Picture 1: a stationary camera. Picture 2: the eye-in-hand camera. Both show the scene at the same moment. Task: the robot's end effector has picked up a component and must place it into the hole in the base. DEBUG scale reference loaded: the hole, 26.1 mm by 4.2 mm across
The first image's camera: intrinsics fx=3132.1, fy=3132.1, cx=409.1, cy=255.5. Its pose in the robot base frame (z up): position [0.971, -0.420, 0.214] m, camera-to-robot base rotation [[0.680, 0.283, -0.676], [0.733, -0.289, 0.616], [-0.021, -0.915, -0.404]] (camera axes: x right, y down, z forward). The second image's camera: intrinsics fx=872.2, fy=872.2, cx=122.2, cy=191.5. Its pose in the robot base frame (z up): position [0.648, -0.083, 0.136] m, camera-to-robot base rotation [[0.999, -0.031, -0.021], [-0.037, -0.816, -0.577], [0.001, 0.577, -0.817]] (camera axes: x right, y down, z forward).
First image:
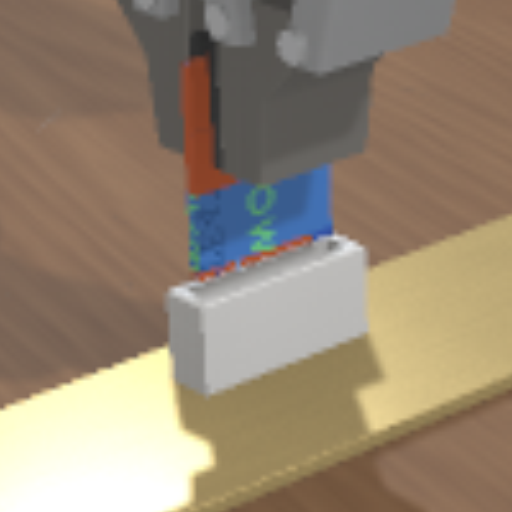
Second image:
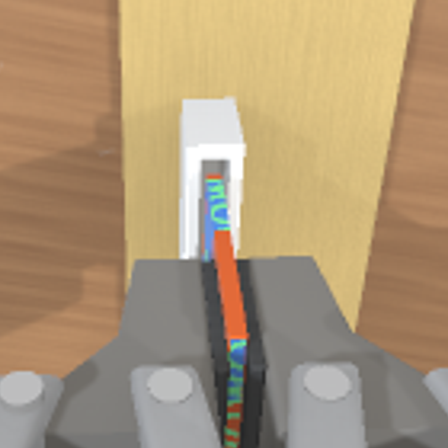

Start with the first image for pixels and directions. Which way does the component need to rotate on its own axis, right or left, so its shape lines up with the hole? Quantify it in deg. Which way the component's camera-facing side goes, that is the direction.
0 degrees
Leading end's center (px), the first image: (262, 256)
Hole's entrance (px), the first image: (267, 267)
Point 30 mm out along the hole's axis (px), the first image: (258, 67)
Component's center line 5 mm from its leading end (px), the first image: (261, 223)
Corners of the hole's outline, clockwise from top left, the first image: (185, 289), (327, 236), (346, 245), (204, 298)
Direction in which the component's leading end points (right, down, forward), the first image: [0.02, 0.92, 0.40]
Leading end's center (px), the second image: (210, 242)
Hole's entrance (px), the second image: (212, 232)
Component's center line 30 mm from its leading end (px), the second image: (231, 398)
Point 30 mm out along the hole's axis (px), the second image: (233, 386)
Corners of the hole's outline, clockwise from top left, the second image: (200, 159), (230, 158), (222, 298), (195, 298)
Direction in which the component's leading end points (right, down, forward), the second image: [0.00, -0.57, 0.82]
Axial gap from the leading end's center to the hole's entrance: 1.7 mm
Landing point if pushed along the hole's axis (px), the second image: (209, 235)
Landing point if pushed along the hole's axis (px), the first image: (263, 267)
